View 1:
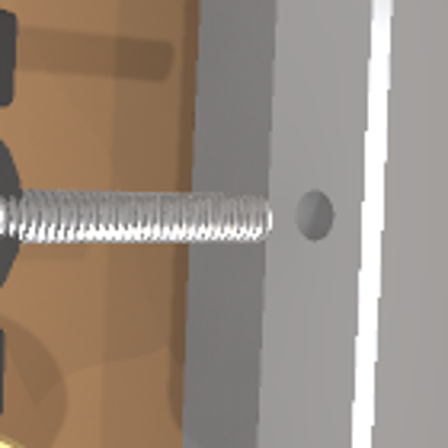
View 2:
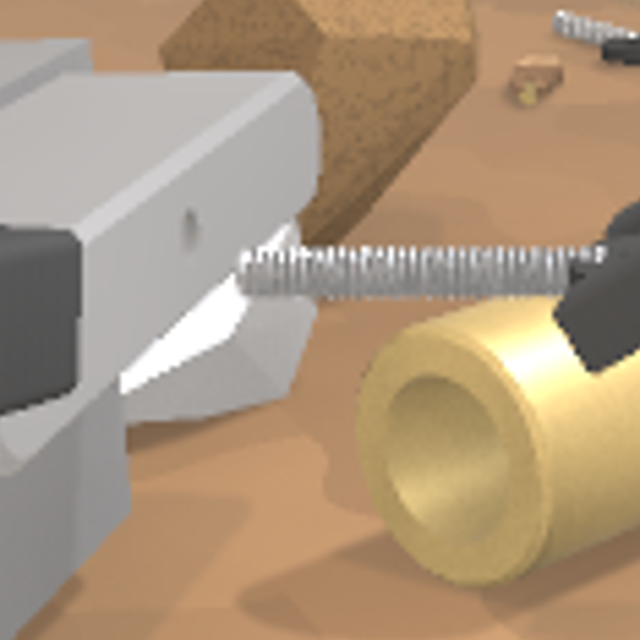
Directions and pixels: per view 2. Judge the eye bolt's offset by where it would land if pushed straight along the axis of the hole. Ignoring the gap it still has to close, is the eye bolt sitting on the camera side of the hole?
No
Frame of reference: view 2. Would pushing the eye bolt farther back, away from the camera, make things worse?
Yes
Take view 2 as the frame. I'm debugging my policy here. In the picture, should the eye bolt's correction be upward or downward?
Upward
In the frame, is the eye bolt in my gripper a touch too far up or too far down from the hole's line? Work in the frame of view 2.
down
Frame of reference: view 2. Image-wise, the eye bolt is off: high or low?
Low
